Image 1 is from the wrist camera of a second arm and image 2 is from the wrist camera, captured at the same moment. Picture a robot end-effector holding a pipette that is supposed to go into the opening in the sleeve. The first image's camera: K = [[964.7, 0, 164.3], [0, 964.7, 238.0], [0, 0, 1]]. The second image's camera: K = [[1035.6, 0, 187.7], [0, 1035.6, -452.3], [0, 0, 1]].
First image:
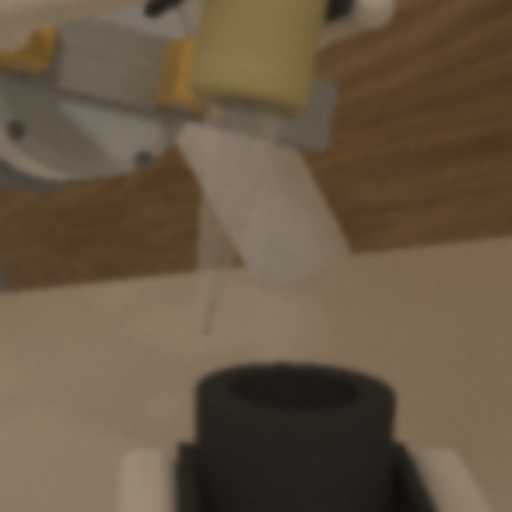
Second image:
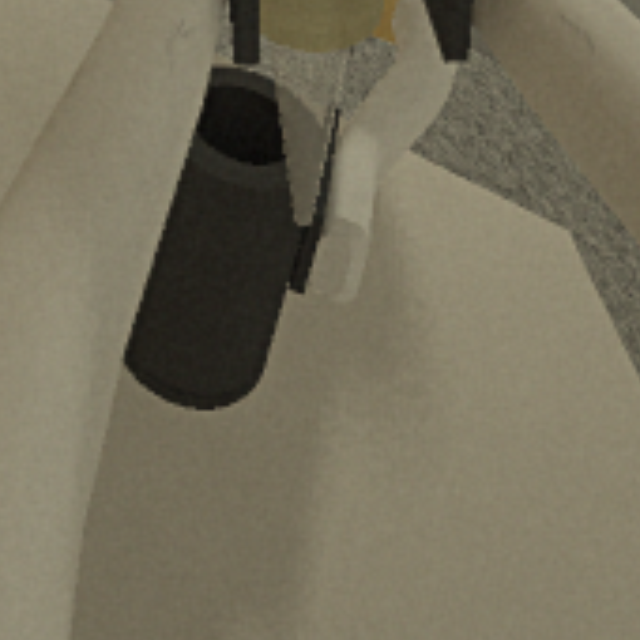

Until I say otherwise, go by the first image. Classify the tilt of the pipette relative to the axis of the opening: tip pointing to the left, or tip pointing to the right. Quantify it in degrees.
Left, 10.2 degrees
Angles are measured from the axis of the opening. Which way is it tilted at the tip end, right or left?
left
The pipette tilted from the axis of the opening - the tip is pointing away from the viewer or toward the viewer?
Toward
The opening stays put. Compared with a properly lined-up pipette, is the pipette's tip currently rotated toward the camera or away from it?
The tip is rotated 10.2° toward the camera.
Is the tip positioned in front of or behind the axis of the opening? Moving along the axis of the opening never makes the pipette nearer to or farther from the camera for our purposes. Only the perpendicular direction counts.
Behind
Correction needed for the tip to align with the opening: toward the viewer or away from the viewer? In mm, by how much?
Toward, 16.4 mm
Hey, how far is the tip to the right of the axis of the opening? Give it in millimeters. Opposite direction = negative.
-12.5
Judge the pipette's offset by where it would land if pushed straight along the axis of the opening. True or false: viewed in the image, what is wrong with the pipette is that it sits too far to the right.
False
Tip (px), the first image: (201, 331)
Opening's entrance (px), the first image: (294, 389)
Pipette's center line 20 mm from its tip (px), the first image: (228, 194)
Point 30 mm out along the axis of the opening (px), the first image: (299, 150)
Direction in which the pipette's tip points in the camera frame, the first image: [-0.19, 0.98, -0.01]
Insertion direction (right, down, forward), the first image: [0.00, 0.99, 0.15]
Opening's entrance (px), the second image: (243, 123)
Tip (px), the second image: (303, 218)
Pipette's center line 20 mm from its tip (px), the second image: (307, 92)
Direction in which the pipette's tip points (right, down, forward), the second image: [0.00, 0.96, 0.27]
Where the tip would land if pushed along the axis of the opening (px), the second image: (297, 239)
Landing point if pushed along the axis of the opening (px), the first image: (201, 352)
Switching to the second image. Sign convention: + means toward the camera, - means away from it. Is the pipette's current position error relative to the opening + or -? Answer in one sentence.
The error is +.
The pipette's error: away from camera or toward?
Toward the camera.
